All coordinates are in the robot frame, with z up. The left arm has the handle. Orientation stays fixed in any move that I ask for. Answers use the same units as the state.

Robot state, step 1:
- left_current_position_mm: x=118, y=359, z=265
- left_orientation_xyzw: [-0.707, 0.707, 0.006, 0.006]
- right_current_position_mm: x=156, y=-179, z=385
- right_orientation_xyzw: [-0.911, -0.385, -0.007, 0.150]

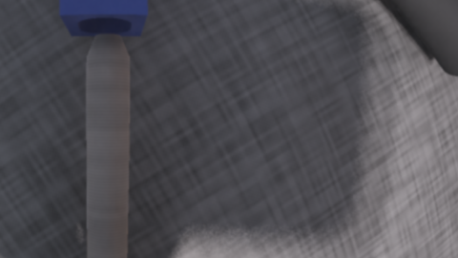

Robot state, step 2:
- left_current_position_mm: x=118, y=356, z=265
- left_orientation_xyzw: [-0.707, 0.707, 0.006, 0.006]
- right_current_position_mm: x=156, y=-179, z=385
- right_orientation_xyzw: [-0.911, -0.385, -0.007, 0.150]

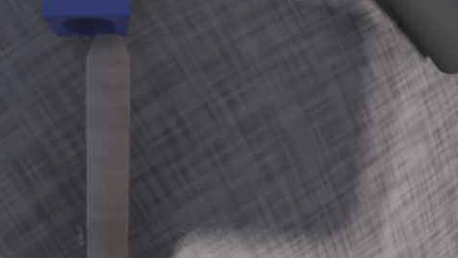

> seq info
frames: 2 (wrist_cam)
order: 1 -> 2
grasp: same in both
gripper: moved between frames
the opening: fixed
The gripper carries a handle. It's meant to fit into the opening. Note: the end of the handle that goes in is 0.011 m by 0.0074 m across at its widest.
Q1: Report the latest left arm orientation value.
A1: [-0.707, 0.707, 0.006, 0.006]
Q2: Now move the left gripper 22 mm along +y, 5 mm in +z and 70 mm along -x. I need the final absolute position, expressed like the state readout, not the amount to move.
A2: x=48, y=378, z=270
